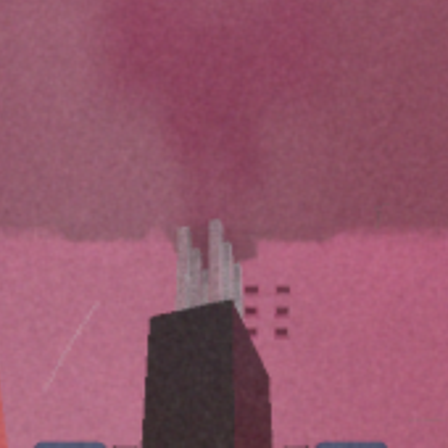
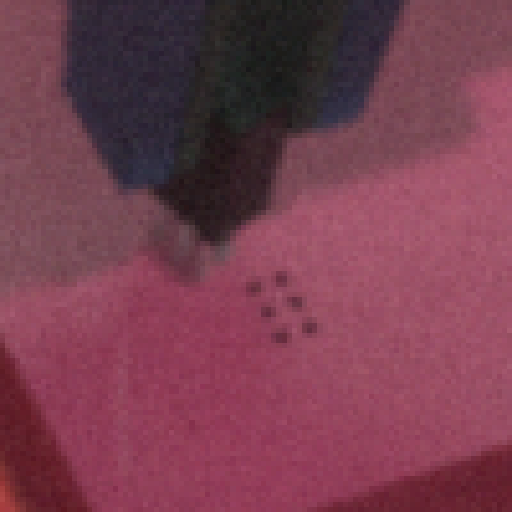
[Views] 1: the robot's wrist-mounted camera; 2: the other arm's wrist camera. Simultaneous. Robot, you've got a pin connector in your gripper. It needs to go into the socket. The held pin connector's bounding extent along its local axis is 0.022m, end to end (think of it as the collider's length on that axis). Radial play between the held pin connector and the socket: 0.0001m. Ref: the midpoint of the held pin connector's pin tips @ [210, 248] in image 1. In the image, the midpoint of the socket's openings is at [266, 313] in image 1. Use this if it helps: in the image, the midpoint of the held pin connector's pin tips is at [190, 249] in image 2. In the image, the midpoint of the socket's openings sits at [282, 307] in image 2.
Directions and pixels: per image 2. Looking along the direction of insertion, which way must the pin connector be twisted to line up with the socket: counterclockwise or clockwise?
clockwise
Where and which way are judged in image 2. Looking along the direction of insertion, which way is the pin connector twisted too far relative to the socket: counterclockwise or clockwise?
counterclockwise
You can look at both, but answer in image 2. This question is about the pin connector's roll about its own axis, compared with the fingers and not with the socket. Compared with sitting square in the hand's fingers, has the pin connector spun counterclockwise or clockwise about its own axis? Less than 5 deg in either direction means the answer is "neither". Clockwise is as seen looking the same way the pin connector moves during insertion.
counterclockwise
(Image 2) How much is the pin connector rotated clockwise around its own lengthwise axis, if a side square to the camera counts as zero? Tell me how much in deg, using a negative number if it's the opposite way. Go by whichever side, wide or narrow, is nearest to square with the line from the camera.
35
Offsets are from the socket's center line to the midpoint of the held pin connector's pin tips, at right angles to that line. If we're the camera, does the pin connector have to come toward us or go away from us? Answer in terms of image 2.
toward us
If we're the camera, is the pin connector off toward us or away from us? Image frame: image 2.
away from us
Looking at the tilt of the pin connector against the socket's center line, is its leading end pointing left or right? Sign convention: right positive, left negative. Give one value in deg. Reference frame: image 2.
0
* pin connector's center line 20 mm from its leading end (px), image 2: [224, 97]
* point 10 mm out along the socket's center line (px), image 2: [302, 234]
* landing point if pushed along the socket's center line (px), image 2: [190, 250]
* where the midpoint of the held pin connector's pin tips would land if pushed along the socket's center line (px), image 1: [210, 246]
